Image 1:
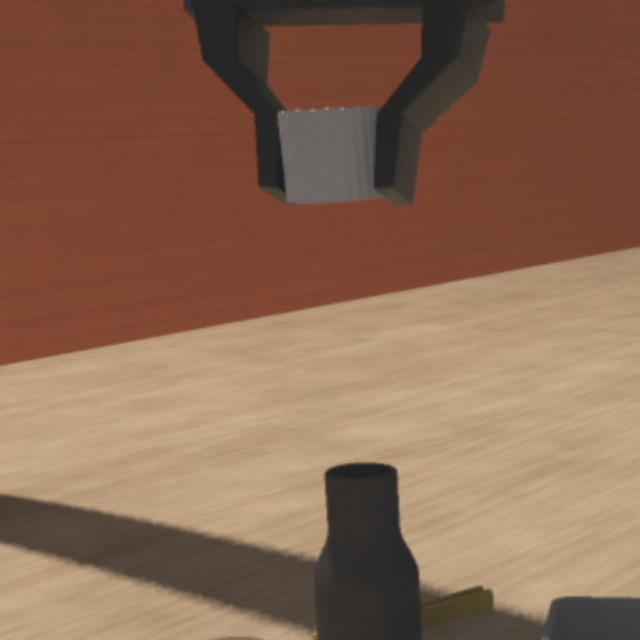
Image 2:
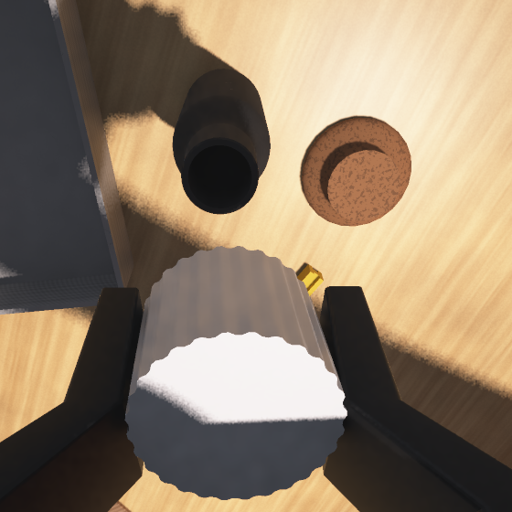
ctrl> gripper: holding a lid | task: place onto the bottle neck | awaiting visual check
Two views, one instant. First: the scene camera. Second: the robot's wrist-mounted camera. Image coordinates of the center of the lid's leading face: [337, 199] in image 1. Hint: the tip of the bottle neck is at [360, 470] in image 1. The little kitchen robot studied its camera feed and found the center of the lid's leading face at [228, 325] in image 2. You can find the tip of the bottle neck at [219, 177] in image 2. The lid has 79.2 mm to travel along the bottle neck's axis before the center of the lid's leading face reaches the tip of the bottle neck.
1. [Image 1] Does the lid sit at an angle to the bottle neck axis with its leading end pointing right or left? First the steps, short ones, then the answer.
Leading end at [337, 199]
20 mm back along its center line: [330, 124]
If it were straight, that would be at [333, 124]
The difference has a component of 3.1 px left
At about 3.59 px/mm, that's 3.1 / 3.59 = 0.9 mm
Its rear end leans asin(0.9 / 20) = 3° that way, so its leading end points right
So: right
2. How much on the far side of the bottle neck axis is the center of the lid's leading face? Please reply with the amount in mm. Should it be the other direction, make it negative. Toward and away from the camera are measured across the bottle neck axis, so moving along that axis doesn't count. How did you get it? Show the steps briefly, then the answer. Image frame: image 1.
Image 1: leading end at [337, 199], bottle neck at [360, 470]
Image 2: leading end at [228, 325], bottle neck at [219, 177]
Let g be the gap along the axis, d the offset away from image 1's camera, and s the offset to the right in image 1
s ≈ -2.6 mm
In image 1 it looks 77.1 mm out along the axis: 0.97 g + 0.24 d = 77.1
In image 2 it looks 23.3 mm out along the axis: 0.3 g + 0.88 d + 0.36 s = 23.3
Solving: g = 79.4 mm, d = 0.5 mm
So: 0.5
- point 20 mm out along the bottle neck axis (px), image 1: [357, 405]
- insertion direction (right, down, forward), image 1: [0.01, 0.94, 0.35]
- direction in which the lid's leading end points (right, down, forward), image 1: [0.05, 0.94, 0.35]
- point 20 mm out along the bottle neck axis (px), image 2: [218, 201]
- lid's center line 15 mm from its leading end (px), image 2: [233, 380]
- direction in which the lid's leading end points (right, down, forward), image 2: [-0.04, -0.53, 0.84]
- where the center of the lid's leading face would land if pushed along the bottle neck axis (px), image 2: [229, 177]
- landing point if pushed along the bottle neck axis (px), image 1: [352, 470]
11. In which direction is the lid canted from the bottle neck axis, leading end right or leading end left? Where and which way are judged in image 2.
left
